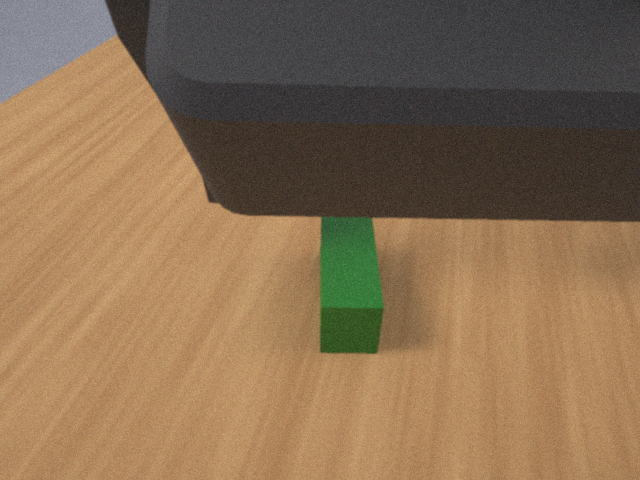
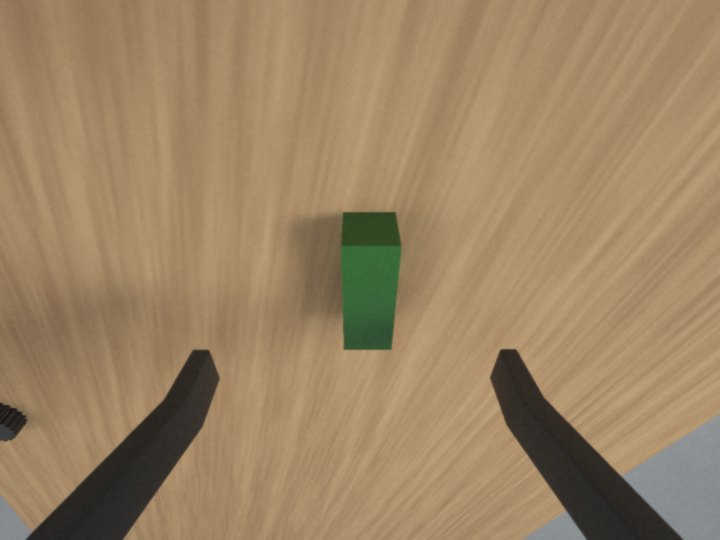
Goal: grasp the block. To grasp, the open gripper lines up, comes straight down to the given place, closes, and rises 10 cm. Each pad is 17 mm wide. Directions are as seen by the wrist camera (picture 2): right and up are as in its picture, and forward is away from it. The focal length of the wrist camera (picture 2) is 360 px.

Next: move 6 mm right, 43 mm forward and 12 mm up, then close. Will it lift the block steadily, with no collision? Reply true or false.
true

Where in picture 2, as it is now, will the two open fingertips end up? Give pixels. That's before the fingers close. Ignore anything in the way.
(263, 315) and (473, 315)

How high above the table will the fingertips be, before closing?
6 mm
